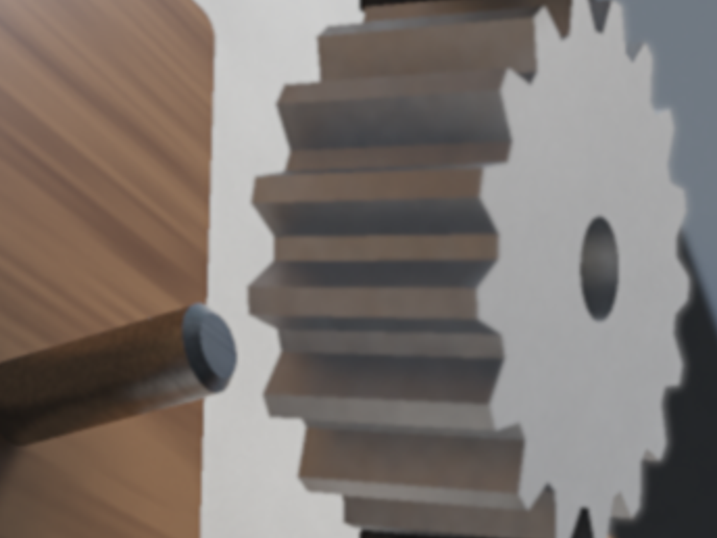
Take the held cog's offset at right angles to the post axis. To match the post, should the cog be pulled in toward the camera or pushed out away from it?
Pulled in
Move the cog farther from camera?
No
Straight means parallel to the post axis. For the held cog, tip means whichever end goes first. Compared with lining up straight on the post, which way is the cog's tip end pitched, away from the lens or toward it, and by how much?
Away from the lens, 8°
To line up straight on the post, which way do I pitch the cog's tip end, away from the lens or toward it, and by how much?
Toward the lens, 8°
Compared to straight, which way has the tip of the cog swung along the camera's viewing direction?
Away from the camera
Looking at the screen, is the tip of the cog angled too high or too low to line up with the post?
Too high
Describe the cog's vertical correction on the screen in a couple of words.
Move it down
